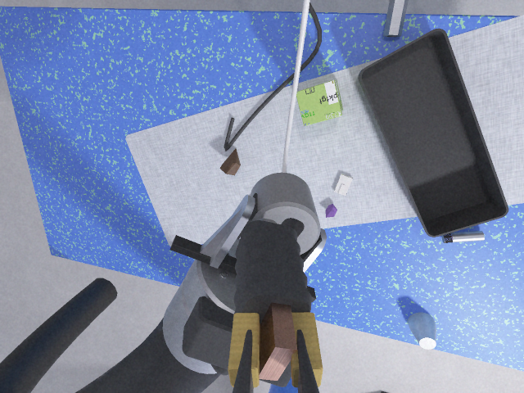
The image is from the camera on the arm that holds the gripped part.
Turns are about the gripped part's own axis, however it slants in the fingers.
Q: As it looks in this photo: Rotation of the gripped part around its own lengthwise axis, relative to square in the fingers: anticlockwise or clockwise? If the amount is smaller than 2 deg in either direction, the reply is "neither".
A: clockwise
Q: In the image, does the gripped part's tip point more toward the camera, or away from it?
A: away
